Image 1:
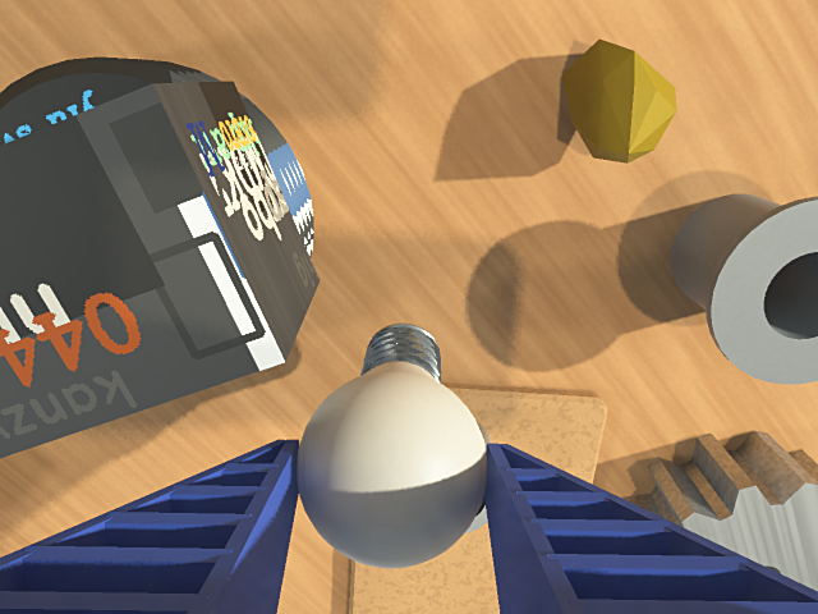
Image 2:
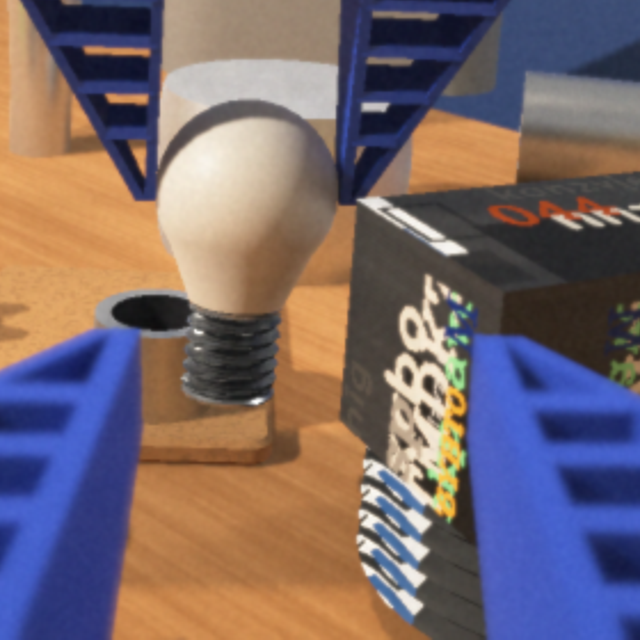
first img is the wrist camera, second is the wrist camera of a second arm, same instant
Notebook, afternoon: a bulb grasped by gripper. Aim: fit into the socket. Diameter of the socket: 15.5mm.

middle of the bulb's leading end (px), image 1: (403, 354)
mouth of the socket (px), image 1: (450, 494)
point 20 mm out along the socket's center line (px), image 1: (457, 568)
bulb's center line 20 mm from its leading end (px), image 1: (396, 420)
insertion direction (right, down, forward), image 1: [0.00, -0.35, 0.94]
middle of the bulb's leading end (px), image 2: (227, 393)
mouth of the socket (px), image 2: (157, 312)
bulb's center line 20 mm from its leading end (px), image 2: (240, 259)
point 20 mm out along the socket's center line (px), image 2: (163, 198)
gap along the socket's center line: 0.9 mm
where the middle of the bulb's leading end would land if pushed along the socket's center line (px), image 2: (227, 398)
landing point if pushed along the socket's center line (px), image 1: (403, 352)
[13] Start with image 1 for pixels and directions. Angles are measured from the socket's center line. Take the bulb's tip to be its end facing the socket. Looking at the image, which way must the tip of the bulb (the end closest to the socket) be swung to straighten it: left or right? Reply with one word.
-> left
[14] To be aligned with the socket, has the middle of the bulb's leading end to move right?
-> yes
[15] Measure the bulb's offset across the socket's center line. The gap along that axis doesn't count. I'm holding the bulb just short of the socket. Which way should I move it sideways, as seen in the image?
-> Right.
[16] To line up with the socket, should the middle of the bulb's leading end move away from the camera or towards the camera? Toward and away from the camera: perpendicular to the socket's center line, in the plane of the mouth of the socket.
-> away
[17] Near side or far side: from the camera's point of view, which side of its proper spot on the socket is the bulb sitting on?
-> Near side
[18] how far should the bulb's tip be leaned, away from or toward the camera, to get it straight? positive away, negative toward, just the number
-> +6°
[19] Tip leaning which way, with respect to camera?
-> Toward the camera.
